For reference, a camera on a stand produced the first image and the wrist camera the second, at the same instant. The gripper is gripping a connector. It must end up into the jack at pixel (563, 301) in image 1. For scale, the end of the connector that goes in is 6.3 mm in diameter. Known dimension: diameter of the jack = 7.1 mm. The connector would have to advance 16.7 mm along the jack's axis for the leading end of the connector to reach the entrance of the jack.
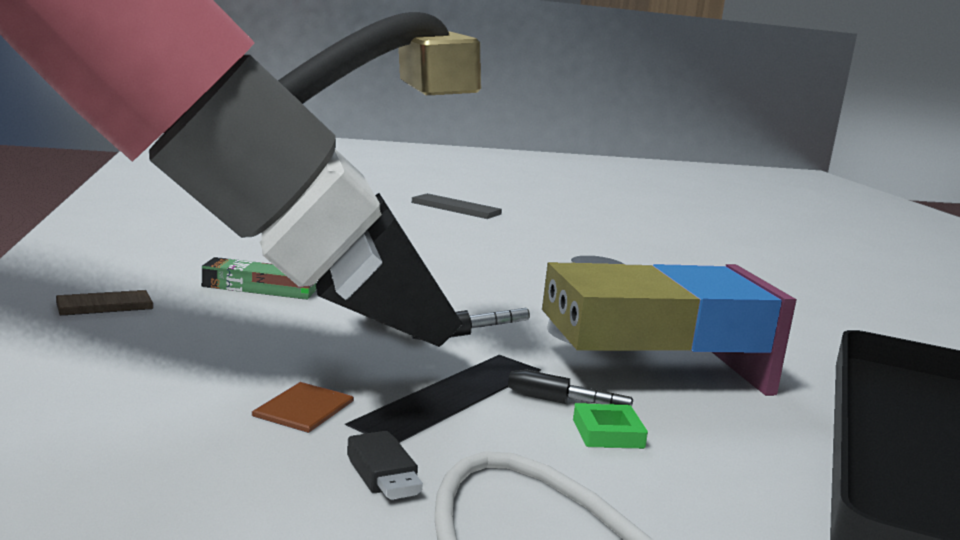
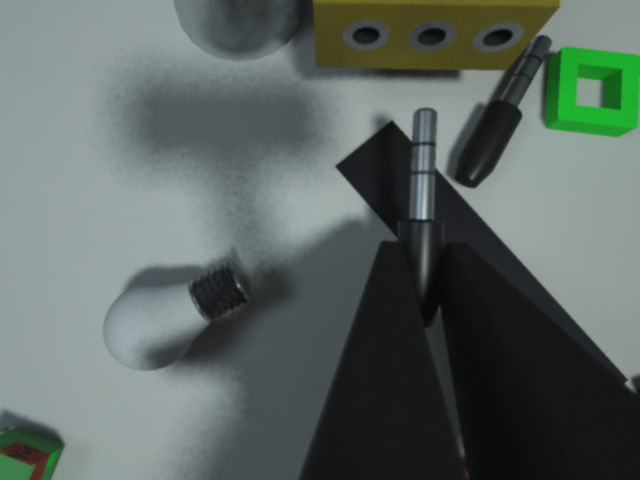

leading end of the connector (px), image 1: [528, 313]
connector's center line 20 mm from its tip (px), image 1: [488, 319]
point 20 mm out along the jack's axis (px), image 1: [523, 301]
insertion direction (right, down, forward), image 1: [0.97, 0.03, 0.25]
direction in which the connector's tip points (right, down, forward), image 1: [0.97, -0.13, 0.19]
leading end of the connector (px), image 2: [425, 110]
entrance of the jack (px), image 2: [431, 36]
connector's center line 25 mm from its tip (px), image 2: [421, 204]
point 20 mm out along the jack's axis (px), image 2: [432, 111]
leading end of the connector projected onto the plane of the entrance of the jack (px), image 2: [424, 51]
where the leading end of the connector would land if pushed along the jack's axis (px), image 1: [561, 314]
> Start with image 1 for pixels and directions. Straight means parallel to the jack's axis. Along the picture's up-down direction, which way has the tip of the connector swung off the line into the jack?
Upward
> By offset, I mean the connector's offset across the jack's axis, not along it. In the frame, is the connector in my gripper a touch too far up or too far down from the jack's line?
down
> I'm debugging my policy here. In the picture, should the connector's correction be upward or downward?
Upward
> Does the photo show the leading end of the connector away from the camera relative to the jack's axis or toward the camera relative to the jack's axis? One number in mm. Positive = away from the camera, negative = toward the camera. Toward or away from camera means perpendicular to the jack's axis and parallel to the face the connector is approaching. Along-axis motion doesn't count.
+2.2
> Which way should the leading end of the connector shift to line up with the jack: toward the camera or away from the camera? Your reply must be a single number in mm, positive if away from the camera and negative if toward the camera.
-2.2
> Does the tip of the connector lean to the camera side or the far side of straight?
It leans to the camera side, by 4°.
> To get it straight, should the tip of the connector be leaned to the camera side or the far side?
Lean it 4° to the far side.
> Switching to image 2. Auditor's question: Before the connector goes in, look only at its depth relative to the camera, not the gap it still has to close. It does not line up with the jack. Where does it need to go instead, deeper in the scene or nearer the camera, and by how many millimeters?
Nearer the camera, 6.2 mm
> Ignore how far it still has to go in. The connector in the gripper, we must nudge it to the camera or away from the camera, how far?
To the camera, 6.2 mm.
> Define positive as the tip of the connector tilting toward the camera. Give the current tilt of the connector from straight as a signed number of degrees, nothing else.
9
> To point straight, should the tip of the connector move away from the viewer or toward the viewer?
away
